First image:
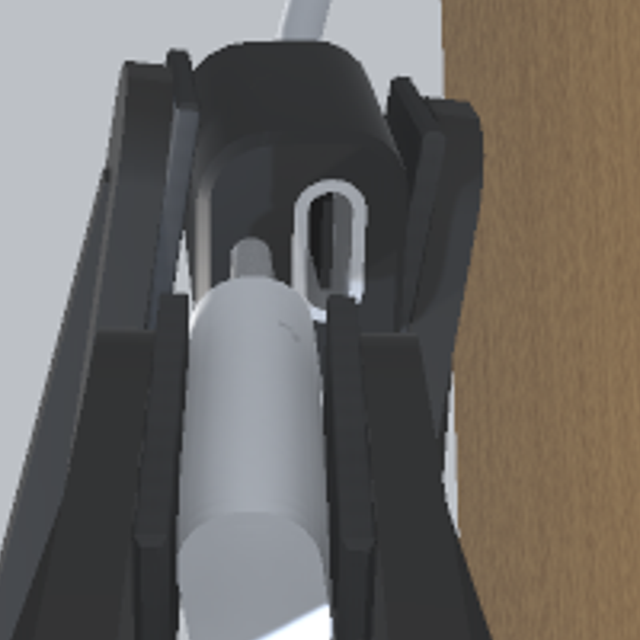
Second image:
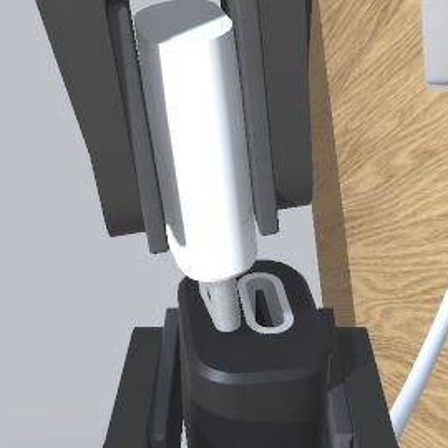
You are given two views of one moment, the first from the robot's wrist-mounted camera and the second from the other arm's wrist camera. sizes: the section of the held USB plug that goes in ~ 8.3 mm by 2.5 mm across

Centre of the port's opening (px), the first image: (328, 251)
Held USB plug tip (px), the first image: (256, 291)
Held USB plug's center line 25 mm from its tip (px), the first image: (255, 539)
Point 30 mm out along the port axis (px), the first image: (409, 539)
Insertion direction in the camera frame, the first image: [-0.10, -0.40, 0.91]
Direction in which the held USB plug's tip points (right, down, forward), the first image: [0.00, -0.42, 0.91]
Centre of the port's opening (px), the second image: (264, 301)
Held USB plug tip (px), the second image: (220, 308)
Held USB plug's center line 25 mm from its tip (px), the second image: (188, 73)
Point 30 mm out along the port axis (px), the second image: (270, 15)
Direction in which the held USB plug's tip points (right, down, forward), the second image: [0.10, 0.85, 0.51]
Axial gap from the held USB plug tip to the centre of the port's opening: 1.2 mm
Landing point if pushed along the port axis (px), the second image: (220, 318)
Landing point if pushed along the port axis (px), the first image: (254, 282)
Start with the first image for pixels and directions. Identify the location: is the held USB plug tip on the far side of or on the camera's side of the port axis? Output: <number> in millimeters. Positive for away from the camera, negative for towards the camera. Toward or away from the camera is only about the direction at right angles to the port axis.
1.0
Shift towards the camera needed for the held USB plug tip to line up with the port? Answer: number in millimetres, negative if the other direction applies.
1.0
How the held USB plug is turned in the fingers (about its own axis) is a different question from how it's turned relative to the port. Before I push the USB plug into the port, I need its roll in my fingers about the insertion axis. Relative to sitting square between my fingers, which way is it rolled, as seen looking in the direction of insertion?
Counterclockwise
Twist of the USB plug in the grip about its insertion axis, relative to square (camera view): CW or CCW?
CCW
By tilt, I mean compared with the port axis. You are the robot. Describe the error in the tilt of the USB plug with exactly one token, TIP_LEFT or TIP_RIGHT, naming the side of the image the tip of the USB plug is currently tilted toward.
TIP_RIGHT
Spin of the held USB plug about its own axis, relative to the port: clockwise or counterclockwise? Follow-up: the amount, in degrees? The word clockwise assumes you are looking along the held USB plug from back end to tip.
Counterclockwise, 8°
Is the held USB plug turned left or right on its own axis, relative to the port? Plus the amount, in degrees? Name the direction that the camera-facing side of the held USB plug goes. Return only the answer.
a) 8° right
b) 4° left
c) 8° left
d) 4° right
c
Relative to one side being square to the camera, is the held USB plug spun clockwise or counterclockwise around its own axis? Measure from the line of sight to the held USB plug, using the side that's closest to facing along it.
Counterclockwise
